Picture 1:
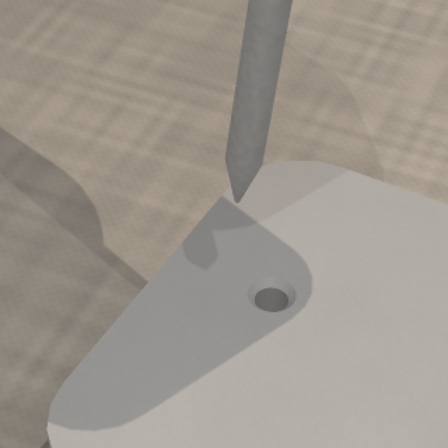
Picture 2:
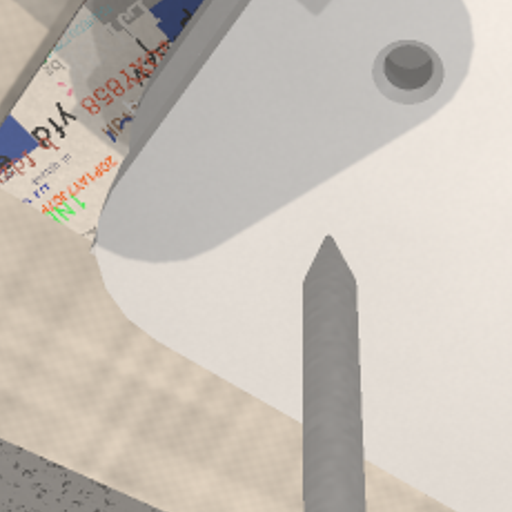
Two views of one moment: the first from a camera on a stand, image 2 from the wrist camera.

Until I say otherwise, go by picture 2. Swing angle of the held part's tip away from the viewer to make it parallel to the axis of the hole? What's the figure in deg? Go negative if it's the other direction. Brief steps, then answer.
If it were straight, the held part would be seen about 32° from end-on
It's seen about 36° from end-on
Its tail end leans 36 - 32 = 4° away from the viewer, so its tip points toward the viewer
=> 4
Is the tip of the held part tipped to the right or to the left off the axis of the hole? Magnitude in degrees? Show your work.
Tip at (328,238)
30 mm back along its center line: (332,422)
If it were straight, that would be at (307,401)
The difference has a component of 26.8 px to the right
At about 10.43 px/mm, that's 26.8 / 10.43 = 2.6 mm
Its tail end leans asin(2.6 / 30) = 5° that way, so its tip points to the left
=> 5° left
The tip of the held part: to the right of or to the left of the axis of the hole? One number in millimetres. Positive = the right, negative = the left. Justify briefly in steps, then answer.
Tip at (328,238), hole at (408,72)
Gap along the axis ≈ 27.7 mm
Pushed straight in, it lands at (343,120)
Its miss has a component of 59.2 px to the left
Scale that way ≈ 8.22 px/mm
Offset = 59.2 / 8.22 = 7.2 mm
=> -7.2
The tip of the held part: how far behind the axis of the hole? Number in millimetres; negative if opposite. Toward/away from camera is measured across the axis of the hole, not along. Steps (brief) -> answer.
Picture 2: tip at (328,238), hole at (408,72)
Picture 1: tip at (237,200), hole at (271,294)
Let g be the gap along the axis, d the offset away from picture 2's camera, and s the offset to the right in picture 2
s ≈ -7.2 mm
In picture 2 it looks 18.7 mm out along the axis: 0.44 g + 0.9 d + 0.03 s = 18.7
In picture 1 it looks 14.0 mm out along the axis: 0.71 g - 0.7 d + 0.07 s = 14.0
Solving: g = 27.8 mm, d = 7.4 mm
=> 7.4
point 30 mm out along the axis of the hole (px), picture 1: (281,158)
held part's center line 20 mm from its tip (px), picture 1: (253,100)
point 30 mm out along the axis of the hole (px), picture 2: (399,196)
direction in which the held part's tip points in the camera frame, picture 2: [-0.08, -0.59, 0.80]
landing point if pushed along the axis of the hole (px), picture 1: (232,325)
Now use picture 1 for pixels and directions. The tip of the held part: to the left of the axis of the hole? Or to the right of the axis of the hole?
left
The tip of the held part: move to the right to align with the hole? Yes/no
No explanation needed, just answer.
yes
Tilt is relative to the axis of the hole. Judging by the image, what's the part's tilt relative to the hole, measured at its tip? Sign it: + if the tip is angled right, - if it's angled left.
-5°
